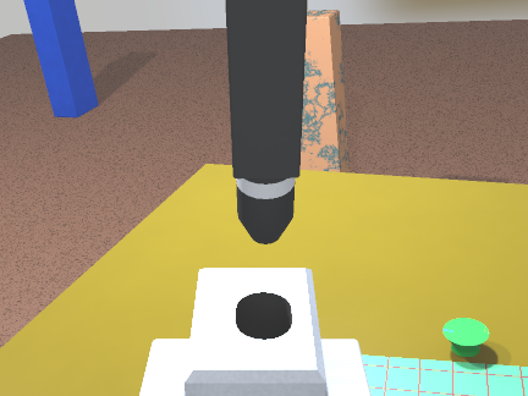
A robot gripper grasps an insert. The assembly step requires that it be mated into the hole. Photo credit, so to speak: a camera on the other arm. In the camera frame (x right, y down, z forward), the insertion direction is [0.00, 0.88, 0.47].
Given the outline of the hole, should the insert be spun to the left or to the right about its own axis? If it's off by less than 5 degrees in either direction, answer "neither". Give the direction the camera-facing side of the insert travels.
neither
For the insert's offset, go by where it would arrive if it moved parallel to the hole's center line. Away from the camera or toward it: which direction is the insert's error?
Toward the camera.
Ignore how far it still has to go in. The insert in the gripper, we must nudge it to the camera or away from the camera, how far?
Away from the camera, 5.0 mm.
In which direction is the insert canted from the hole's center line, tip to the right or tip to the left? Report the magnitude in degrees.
0.4 degrees right
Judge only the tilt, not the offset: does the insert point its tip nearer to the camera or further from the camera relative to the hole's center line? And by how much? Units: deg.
13.2 degrees further
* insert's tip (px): [265, 229]
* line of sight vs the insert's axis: 45.6 degrees
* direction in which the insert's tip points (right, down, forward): [0.01, 0.75, 0.66]
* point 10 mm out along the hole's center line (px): [264, 275]
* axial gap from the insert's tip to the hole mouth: 23.9 mm
